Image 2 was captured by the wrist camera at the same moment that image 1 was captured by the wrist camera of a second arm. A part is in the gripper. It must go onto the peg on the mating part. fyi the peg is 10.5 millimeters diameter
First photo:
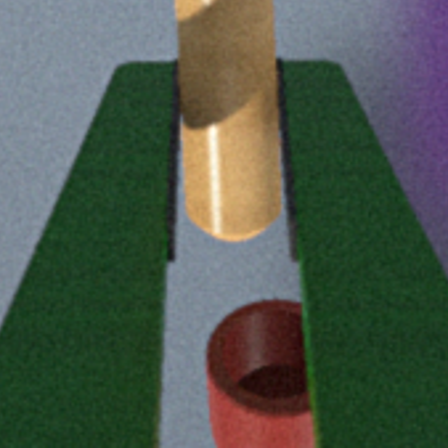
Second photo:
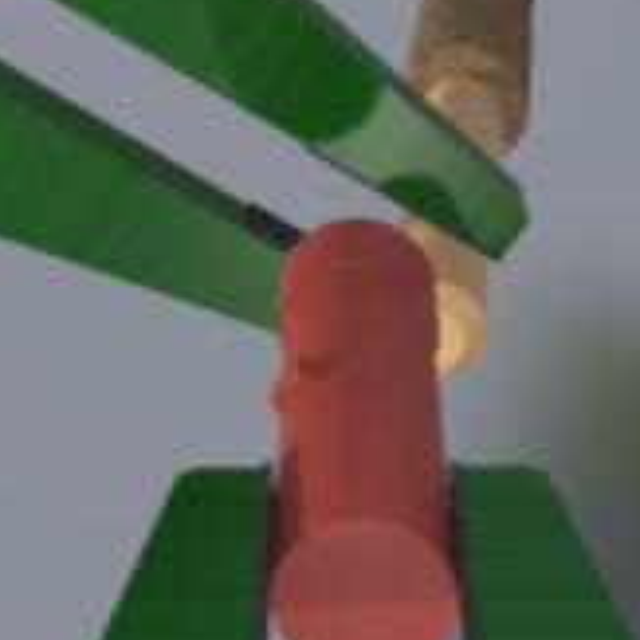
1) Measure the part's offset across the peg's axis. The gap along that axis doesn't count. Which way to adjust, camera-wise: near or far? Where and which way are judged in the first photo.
Far.
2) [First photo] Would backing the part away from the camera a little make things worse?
No
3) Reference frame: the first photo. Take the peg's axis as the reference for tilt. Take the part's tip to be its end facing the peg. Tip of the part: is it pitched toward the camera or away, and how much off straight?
Toward, 7°
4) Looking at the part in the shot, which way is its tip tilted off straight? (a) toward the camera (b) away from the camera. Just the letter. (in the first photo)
a
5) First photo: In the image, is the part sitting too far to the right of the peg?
Yes
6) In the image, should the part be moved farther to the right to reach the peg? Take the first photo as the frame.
No
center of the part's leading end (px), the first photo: (276,352)
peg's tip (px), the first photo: (234,222)
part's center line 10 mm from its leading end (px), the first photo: (281,431)
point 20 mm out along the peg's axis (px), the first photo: (241,389)
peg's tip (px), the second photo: (432,339)
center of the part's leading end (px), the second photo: (357,286)
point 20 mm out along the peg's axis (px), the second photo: (417,451)
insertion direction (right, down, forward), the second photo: [0.17, -0.24, 0.95]
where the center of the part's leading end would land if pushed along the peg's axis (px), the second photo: (365,251)
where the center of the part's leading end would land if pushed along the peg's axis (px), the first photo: (273,284)
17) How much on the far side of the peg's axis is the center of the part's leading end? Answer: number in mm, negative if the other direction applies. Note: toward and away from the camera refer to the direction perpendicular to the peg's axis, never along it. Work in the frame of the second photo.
-7.8
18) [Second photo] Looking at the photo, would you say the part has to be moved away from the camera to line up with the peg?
Yes
